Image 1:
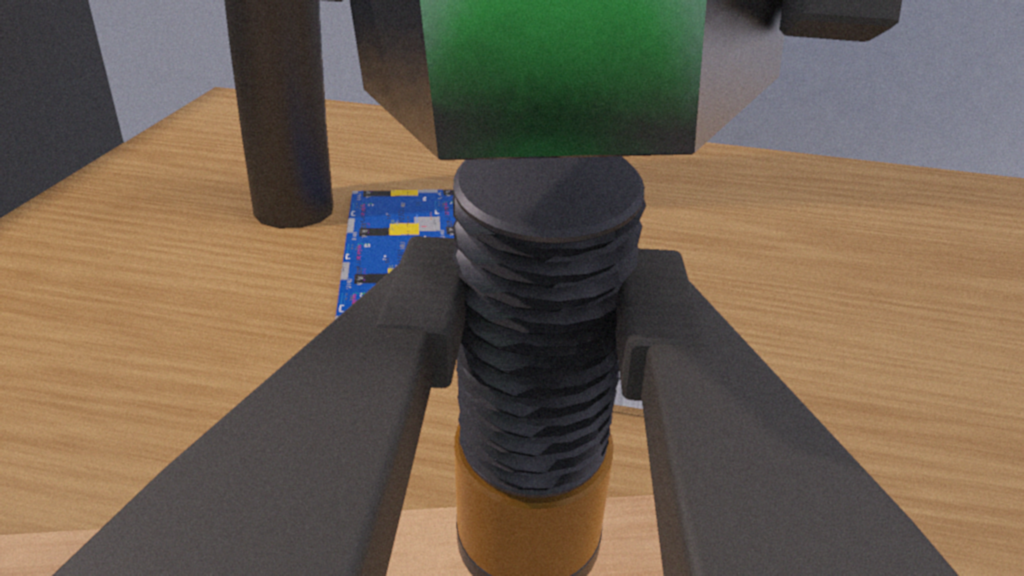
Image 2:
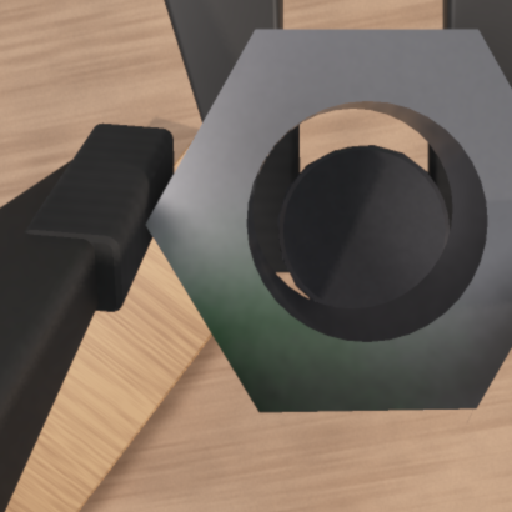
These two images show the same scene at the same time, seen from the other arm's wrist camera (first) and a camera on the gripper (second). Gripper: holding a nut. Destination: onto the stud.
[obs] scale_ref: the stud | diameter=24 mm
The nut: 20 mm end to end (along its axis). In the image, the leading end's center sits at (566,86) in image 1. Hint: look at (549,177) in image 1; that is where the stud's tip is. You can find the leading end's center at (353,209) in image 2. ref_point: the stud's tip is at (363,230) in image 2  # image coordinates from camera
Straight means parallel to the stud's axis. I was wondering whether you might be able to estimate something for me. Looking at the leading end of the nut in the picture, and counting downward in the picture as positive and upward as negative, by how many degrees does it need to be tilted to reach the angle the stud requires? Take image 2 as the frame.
+6°
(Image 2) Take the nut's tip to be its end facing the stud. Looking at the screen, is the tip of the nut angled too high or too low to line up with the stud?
Too high
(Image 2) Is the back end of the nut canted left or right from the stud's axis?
Right
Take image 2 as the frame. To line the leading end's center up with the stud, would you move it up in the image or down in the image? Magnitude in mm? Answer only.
2.4 mm down
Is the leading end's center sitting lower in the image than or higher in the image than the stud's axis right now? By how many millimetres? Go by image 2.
2.4 mm higher
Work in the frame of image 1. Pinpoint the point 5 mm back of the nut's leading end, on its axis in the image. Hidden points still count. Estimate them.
(565,39)
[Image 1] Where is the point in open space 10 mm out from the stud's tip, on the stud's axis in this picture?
(553,100)
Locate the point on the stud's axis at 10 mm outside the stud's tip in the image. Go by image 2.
(364,229)
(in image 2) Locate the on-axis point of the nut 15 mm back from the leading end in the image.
(363,218)
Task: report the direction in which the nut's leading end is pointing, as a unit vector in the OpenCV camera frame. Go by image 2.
[-0.05, -0.07, 1.00]
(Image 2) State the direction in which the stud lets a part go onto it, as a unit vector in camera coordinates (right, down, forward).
[0.04, 0.04, 1.00]
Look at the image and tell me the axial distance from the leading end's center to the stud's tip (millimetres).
12.9
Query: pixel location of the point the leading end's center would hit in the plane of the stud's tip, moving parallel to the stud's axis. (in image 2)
(354,212)
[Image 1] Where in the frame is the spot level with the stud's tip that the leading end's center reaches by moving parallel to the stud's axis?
(559,188)
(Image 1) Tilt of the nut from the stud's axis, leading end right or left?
Right
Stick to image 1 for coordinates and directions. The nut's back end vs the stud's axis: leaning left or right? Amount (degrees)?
5 degrees left
